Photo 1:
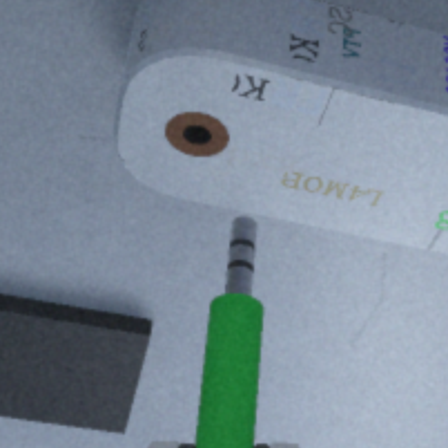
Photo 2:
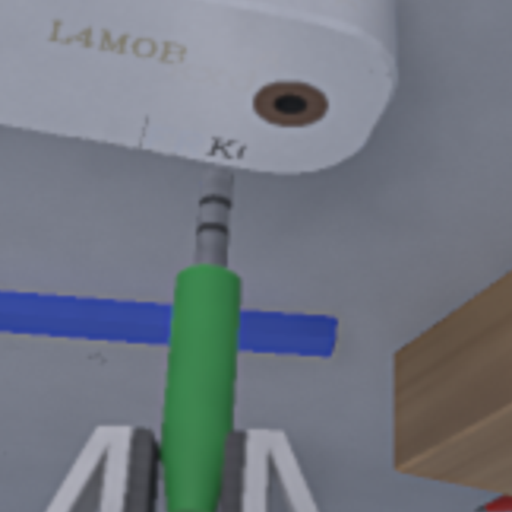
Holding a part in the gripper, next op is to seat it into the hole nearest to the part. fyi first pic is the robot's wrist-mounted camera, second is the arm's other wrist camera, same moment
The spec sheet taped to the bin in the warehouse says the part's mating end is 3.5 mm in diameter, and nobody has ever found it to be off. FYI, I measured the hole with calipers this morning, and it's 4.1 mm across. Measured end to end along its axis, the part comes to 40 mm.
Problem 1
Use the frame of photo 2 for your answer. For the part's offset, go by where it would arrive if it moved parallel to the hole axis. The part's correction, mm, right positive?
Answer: 7.7 mm
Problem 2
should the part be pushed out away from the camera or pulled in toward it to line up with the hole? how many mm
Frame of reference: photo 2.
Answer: pushed out away from the camera, 3.1 mm
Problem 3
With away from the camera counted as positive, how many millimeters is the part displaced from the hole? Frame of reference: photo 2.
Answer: -3.1 mm
